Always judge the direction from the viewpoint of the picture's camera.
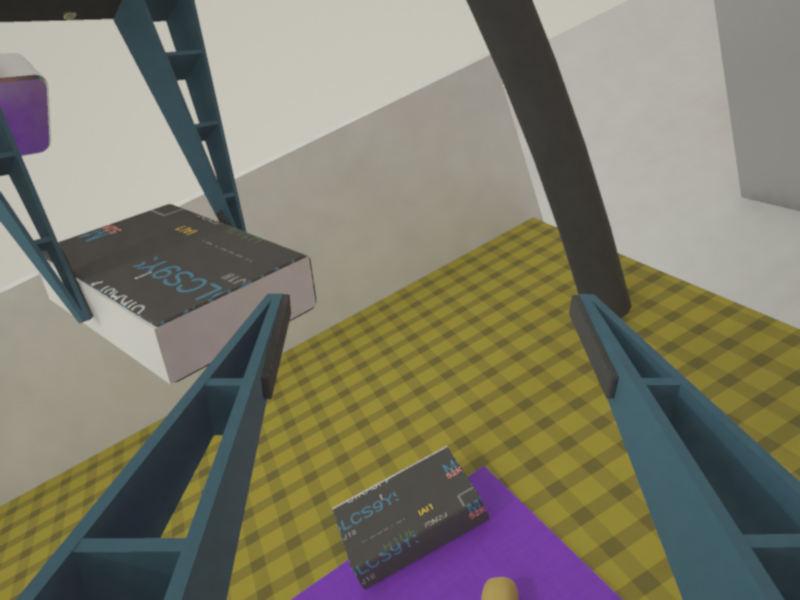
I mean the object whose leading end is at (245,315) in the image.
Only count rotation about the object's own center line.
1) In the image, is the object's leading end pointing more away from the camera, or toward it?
Toward

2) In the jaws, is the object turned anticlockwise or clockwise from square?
Anticlockwise
